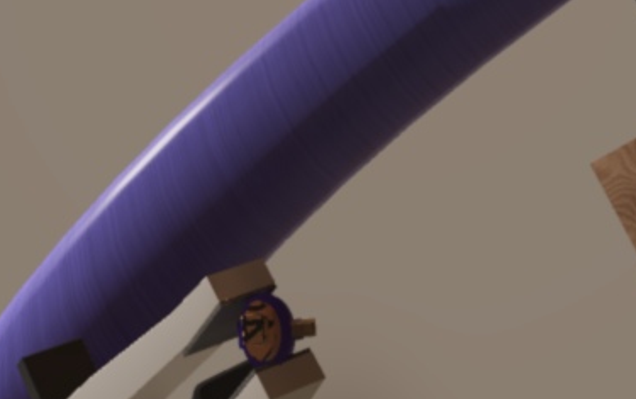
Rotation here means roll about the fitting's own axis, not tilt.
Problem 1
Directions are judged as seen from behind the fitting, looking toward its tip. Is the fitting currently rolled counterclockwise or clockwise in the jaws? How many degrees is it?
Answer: 24° counterclockwise

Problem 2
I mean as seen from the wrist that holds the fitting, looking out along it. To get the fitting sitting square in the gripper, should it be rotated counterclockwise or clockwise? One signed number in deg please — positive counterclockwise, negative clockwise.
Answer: -24
